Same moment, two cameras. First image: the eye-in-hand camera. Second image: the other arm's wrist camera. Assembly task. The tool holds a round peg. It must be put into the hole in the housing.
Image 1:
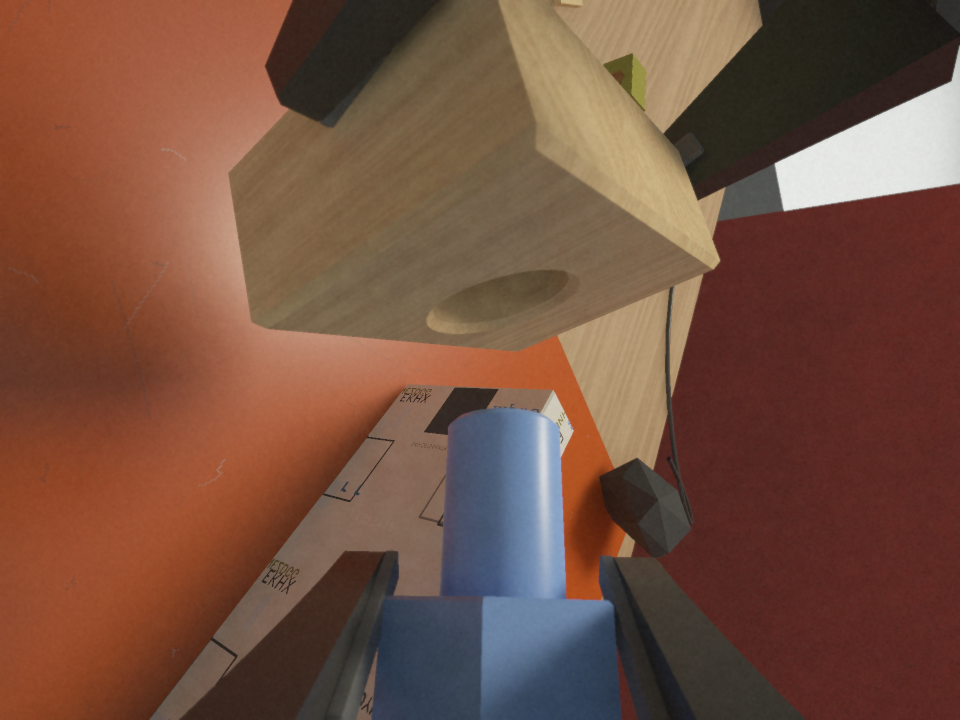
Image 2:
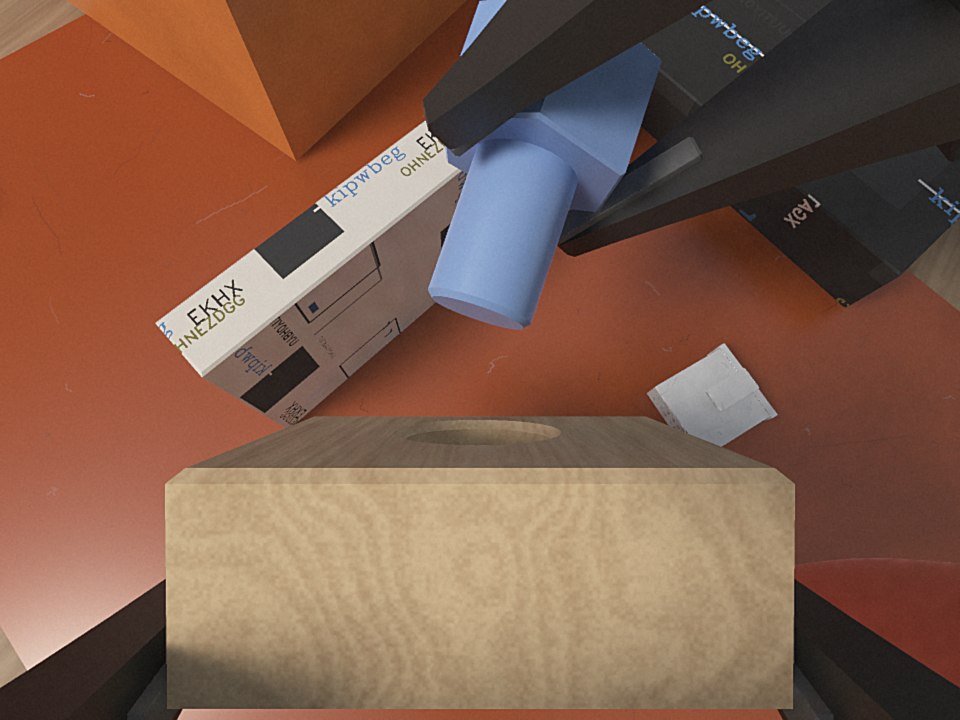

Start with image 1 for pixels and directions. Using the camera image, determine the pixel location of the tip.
[503, 424]
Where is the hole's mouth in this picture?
[503, 305]
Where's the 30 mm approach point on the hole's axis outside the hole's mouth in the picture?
[556, 501]
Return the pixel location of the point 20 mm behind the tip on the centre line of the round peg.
[502, 565]
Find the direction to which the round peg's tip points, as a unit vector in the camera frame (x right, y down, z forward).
[0.02, -0.91, 0.42]
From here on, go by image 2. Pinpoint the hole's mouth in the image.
[477, 430]
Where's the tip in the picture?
[477, 313]
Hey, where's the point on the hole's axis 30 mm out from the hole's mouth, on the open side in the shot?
[477, 223]
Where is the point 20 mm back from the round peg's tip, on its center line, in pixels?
[517, 193]
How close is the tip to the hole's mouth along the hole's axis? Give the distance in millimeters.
17.4 mm
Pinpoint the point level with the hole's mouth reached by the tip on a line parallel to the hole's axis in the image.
[477, 425]
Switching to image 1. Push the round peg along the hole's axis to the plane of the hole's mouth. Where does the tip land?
[476, 318]
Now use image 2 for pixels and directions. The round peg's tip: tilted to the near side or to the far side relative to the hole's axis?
near side
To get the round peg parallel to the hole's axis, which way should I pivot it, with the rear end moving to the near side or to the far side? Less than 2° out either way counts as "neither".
near side
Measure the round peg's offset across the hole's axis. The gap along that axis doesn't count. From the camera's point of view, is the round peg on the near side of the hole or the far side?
The far side.
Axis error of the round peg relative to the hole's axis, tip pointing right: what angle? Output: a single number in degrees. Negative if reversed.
-18.5
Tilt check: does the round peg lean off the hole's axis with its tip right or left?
left
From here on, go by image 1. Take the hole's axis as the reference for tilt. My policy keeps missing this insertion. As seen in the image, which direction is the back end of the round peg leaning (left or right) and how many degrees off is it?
Left, 13.8 degrees
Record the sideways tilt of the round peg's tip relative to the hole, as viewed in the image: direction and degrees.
Right, 13.8°
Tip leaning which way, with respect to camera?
Away from the camera.
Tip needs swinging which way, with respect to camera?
Toward the camera.
